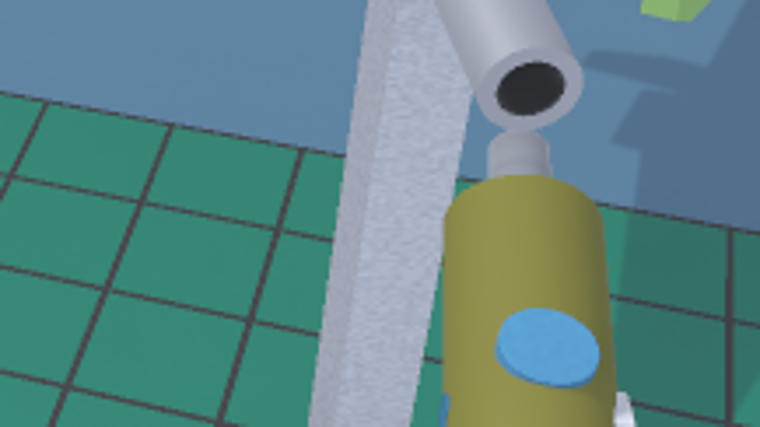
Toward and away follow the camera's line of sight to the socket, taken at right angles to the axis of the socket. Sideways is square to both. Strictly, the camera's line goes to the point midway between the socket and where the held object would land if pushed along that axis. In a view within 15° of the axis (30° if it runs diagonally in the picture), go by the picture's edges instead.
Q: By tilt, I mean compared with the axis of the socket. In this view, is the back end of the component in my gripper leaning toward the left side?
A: Yes
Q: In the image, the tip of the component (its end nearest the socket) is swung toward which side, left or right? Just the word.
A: right
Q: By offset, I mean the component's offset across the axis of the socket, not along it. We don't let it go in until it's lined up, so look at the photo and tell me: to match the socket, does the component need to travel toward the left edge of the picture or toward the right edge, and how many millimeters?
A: Toward the right edge, 3 mm
